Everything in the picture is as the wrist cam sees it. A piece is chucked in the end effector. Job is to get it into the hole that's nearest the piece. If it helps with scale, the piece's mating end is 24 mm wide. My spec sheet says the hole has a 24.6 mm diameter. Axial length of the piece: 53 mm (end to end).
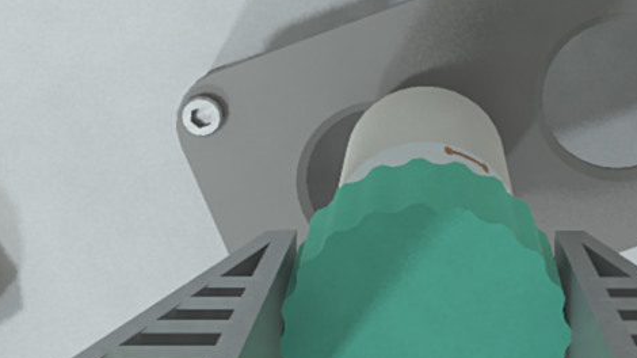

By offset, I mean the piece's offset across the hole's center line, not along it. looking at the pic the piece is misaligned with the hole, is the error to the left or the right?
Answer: to the right
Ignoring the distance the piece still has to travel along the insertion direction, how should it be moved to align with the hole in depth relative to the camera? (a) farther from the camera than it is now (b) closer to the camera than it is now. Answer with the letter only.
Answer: a
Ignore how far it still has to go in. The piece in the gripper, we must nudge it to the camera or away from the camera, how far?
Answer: Away from the camera, 6.5 mm.
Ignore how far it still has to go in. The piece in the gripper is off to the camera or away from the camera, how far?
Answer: To the camera, 6.5 mm.
